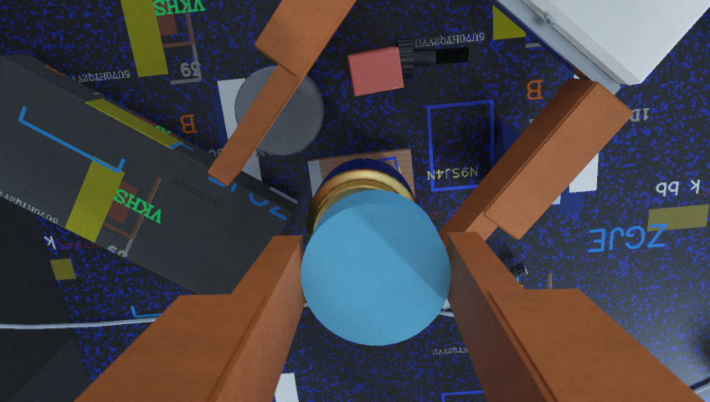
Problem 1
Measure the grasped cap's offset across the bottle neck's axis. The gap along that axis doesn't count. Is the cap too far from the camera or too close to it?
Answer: Too close to the camera, by 1.3 mm.
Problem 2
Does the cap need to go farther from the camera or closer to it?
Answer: Farther from the camera, by 1.3 mm.
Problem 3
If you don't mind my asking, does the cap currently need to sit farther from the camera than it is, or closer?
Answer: farther
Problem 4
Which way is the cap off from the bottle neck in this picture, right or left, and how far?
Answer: Right, 5.0 mm
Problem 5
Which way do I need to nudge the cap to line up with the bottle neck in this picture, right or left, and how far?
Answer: Left, 5.0 mm
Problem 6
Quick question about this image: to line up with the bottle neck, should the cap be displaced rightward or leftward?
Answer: It should be displaced leftward.
